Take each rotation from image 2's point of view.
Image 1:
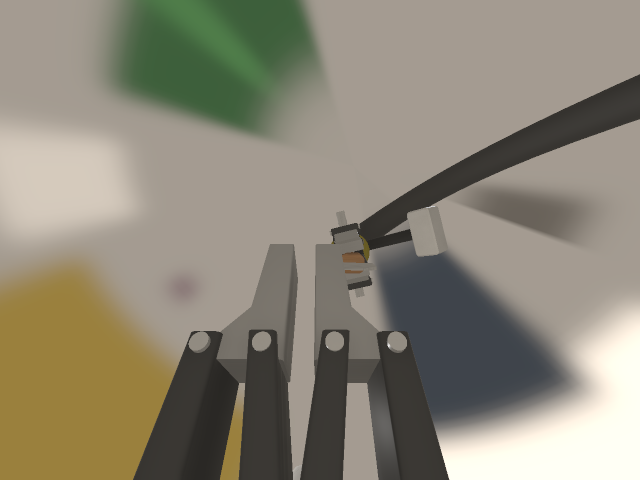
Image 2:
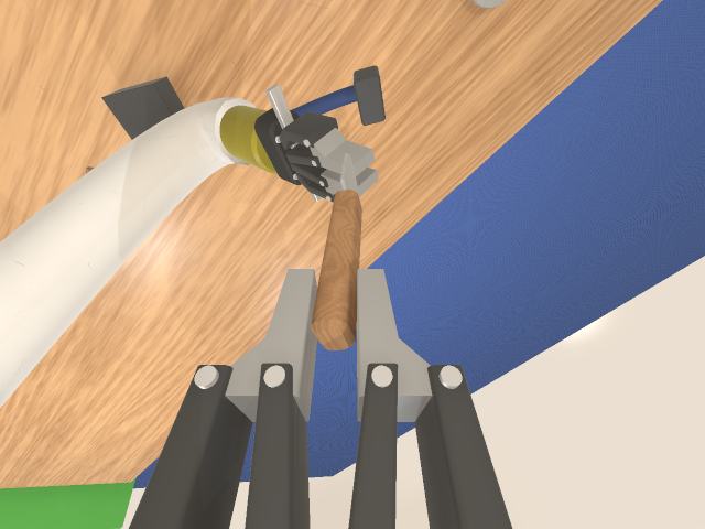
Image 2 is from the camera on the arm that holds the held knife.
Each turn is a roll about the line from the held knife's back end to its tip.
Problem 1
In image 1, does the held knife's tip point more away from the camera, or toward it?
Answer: Toward
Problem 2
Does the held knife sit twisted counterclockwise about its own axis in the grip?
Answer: Yes
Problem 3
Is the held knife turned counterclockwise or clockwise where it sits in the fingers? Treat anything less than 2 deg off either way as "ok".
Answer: Counterclockwise
